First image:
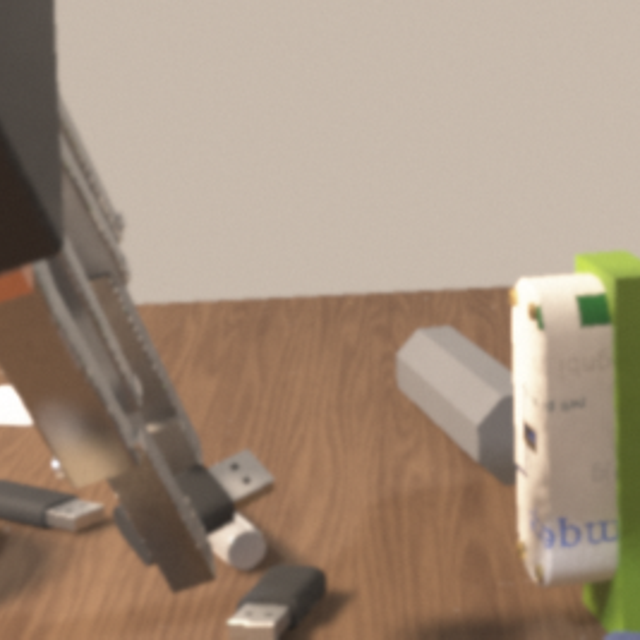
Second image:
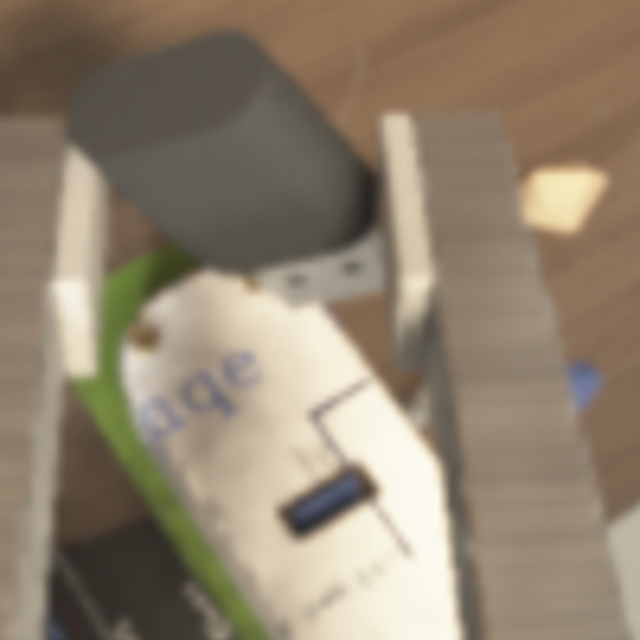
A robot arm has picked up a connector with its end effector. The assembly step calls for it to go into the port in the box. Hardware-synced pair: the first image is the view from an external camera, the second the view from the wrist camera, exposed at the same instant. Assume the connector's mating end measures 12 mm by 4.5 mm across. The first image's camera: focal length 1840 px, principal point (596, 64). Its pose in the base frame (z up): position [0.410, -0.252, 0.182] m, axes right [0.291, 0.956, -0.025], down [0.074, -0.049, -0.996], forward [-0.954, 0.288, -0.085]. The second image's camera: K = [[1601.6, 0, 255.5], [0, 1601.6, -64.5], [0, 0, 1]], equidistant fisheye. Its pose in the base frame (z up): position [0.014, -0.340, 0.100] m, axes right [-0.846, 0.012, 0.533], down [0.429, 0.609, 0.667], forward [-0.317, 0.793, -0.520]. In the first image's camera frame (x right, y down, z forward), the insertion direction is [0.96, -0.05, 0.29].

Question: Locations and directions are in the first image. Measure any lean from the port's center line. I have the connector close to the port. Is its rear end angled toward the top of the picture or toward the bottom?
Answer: Bottom
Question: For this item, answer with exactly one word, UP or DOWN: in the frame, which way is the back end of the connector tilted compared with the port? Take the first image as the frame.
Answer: DOWN
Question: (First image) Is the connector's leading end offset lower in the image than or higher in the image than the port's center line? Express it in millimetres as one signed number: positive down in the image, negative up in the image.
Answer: 0.7
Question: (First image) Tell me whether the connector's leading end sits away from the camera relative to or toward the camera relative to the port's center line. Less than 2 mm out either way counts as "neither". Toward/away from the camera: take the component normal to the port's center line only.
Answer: neither
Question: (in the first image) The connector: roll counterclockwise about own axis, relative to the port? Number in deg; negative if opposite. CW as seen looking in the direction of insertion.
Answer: -31
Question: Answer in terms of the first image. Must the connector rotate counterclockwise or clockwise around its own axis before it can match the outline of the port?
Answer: Counterclockwise
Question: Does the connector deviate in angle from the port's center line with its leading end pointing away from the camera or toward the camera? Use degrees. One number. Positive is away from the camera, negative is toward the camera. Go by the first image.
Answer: 17
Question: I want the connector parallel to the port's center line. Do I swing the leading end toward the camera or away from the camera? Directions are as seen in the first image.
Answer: Toward
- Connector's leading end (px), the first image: (261, 469)
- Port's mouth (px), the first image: (529, 436)
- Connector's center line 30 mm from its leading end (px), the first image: (149, 527)
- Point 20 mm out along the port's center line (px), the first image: (451, 445)
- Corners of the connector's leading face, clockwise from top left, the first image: (247, 447), (275, 478), (275, 491), (247, 460)
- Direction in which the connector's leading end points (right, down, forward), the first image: [0.75, -0.32, 0.58]
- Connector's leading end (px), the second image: (348, 276)
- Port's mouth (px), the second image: (329, 501)
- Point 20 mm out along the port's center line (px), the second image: (334, 451)
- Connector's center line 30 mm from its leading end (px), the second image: (191, 123)
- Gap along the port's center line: 66.3 mm
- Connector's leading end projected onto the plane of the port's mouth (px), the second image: (328, 494)
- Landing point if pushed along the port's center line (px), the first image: (529, 439)
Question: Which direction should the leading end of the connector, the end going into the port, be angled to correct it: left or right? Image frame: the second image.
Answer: left
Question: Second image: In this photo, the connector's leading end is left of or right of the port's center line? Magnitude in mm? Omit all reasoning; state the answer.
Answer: Left, 0.2 mm
